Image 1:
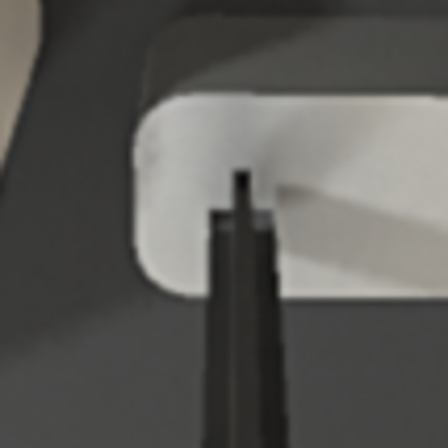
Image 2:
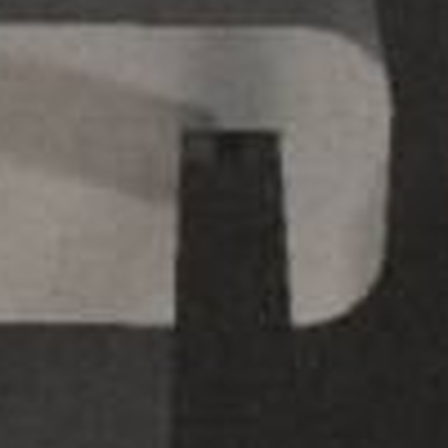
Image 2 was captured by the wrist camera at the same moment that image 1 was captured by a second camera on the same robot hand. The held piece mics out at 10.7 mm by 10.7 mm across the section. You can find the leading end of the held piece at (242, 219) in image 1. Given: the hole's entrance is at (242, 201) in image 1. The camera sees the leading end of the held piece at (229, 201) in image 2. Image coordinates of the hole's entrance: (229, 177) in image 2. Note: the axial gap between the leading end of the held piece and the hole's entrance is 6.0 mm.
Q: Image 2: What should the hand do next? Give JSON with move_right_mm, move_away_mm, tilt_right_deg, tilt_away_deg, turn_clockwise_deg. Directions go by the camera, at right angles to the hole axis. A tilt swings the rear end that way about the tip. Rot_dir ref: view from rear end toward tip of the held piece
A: {"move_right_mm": 0.0, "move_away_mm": 0.1, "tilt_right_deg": 0, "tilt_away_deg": 0, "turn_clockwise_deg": 0}
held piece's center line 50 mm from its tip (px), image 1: (245, 401)
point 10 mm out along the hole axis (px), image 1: (243, 231)
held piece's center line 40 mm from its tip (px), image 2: (232, 410)
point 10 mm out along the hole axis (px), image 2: (229, 220)
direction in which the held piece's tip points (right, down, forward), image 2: [-0.01, -0.46, 0.89]
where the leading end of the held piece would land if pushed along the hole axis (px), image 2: (229, 176)
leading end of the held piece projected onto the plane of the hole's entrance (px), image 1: (242, 202)
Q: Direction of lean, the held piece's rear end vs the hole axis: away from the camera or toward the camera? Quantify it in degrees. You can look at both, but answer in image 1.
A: 0°
